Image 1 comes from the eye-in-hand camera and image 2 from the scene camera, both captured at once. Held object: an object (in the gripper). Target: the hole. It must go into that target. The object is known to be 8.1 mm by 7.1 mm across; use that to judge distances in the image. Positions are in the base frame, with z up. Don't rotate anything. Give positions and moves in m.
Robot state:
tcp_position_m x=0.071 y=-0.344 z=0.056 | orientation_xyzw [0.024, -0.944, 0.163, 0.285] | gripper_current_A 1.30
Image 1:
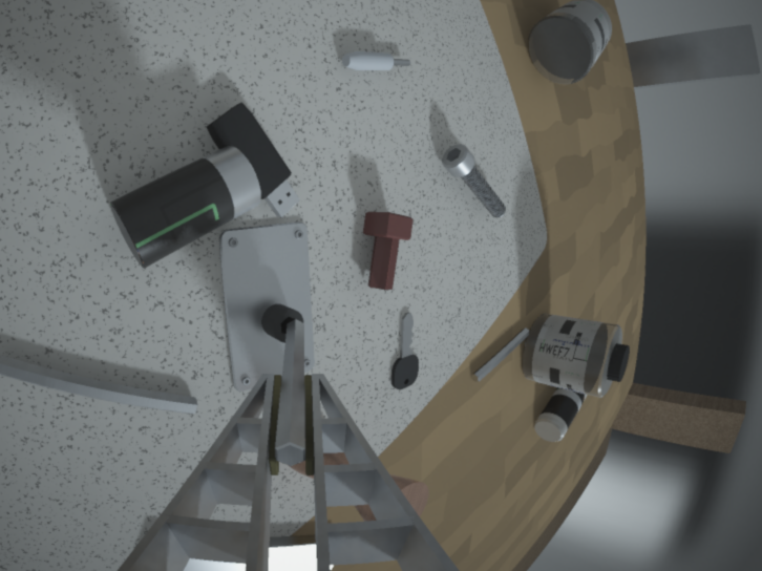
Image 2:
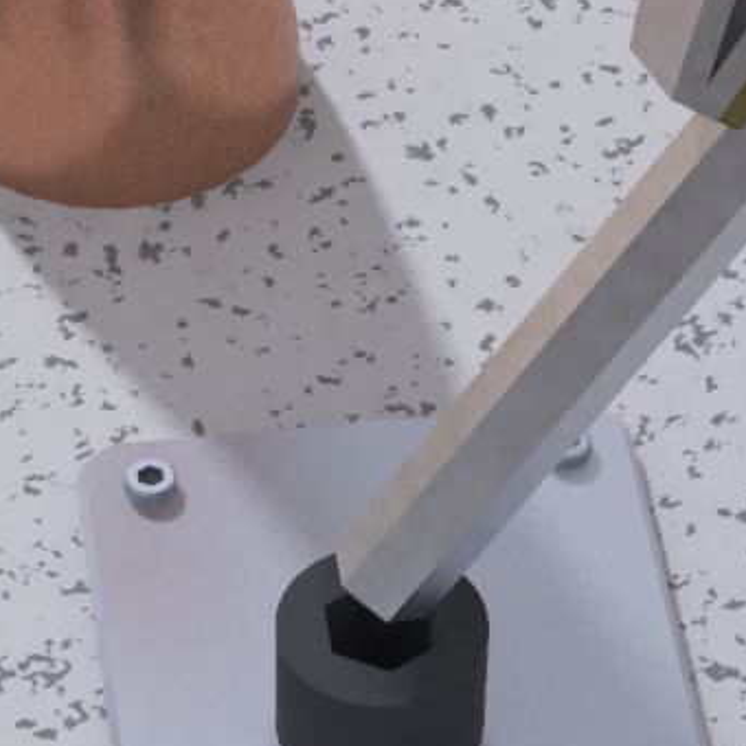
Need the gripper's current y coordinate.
-0.344

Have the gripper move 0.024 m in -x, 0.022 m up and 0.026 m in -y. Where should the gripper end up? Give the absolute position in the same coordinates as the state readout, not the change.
x=0.047 y=-0.370 z=0.078
